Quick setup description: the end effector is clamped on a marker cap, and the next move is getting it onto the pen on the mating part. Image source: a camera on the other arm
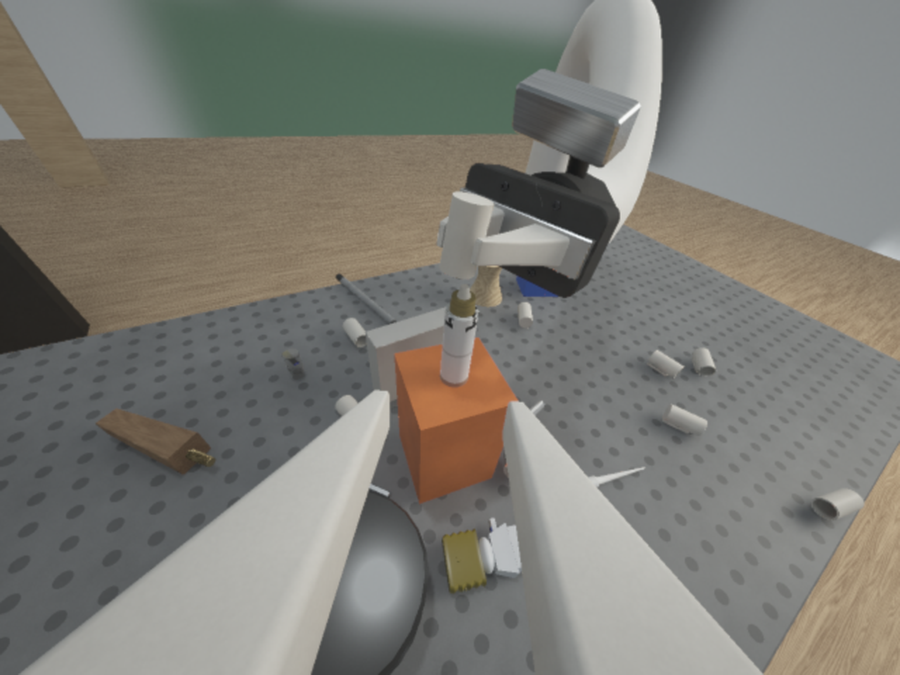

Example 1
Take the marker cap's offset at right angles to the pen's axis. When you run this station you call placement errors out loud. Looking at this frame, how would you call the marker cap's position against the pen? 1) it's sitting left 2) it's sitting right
1
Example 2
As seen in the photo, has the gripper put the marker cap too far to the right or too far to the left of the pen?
It has put it too far to the left.
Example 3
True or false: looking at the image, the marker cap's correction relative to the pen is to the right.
True
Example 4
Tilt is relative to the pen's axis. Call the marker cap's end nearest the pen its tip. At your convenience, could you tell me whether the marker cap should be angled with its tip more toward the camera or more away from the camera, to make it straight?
Away
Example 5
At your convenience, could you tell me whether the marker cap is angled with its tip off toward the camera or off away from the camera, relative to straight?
Toward
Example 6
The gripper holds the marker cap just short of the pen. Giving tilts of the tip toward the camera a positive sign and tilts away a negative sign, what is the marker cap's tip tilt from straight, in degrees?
+7°
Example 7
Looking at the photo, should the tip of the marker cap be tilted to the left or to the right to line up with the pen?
To the right.
